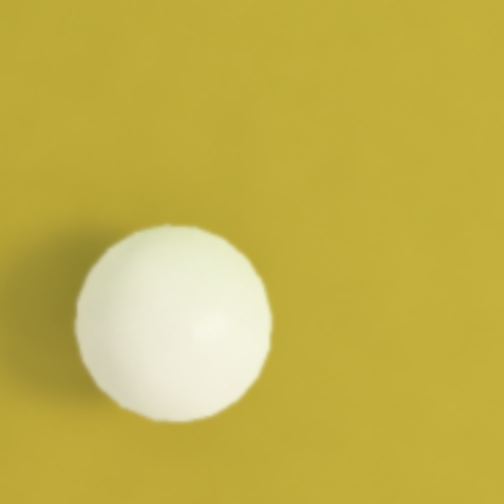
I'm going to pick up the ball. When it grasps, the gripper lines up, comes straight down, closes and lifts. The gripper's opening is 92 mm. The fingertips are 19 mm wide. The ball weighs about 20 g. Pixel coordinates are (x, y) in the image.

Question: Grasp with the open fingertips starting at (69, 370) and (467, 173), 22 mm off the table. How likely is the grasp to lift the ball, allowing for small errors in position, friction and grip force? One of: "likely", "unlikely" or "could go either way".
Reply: likely
